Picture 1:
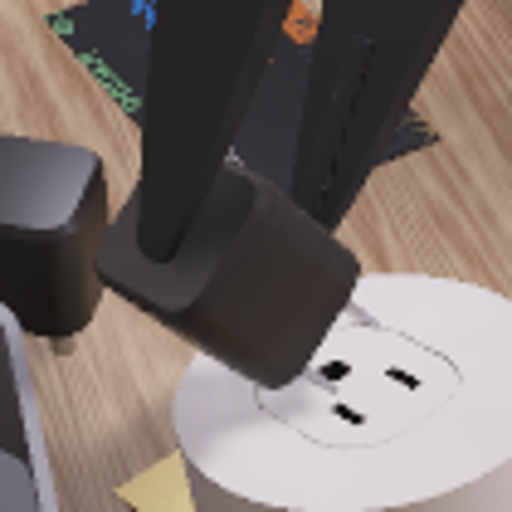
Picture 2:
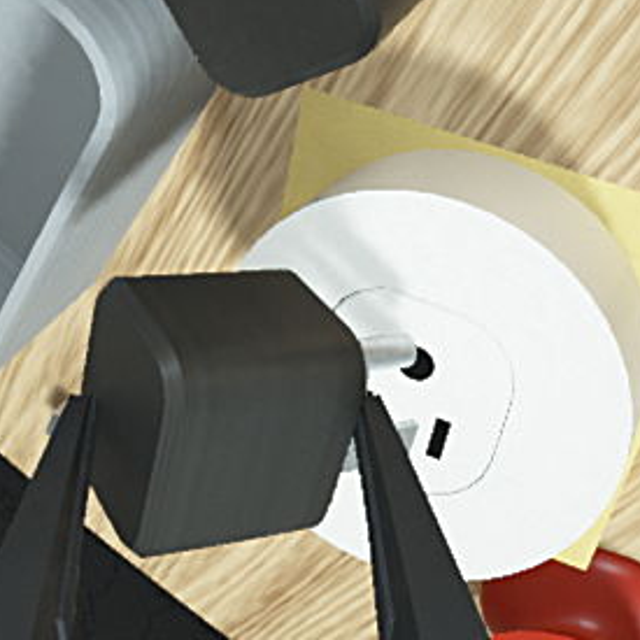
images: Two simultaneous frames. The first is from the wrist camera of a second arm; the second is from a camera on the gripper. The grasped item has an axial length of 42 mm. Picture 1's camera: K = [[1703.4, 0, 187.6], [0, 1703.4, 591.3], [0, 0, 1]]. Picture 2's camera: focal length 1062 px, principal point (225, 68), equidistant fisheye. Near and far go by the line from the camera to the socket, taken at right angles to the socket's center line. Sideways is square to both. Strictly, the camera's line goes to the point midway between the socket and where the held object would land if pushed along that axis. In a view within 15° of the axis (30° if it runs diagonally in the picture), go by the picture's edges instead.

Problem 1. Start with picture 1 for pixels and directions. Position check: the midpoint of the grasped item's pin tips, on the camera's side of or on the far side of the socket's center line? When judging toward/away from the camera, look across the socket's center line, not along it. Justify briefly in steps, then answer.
Picture 1: tip at (329, 344), socket at (356, 384)
Picture 2: tip at (397, 384), socket at (407, 396)
Let g be the gap along the axis, d the offset away from picture 1's camera, and s the offset to the right in picture 1
s ≈ -3.5 mm
In picture 1 it looks 7.4 mm out along the axis: 0.8 g + 0.6 d = 7.4
In picture 2 it looks -0.5 mm out along the axis: 0.58 g - 0.77 d + 0.24 s = -0.5
Solving: g = 6.1 mm, d = 4.2 mm
Answer: far side

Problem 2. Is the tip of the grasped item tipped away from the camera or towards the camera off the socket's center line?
away

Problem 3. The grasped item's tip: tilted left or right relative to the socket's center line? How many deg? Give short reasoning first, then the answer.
Tip at (329, 344)
30 mm back along its center line: (221, 263)
If it were straight, that would be at (305, 190)
The difference has a component of 93.2 px left
At about 6.32 px/mm, that's 93.2 / 6.32 = 14.7 mm
Its back end leans asin(14.7 / 30) = 29° that way, so its tip points right
Answer: 29 deg right
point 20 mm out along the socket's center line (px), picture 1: (341, 286)
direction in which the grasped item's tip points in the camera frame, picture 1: [0.63, 0.33, 0.71]
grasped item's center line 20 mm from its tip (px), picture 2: (273, 401)
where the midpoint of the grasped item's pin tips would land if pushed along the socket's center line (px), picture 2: (413, 365)
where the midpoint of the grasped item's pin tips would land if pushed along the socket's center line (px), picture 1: (333, 373)

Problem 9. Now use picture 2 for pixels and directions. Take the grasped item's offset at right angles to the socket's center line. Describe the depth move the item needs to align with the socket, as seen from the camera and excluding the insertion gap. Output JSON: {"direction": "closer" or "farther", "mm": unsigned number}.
{"direction": "farther", "mm": 5.0}

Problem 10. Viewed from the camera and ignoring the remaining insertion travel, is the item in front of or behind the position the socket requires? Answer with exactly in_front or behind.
in_front
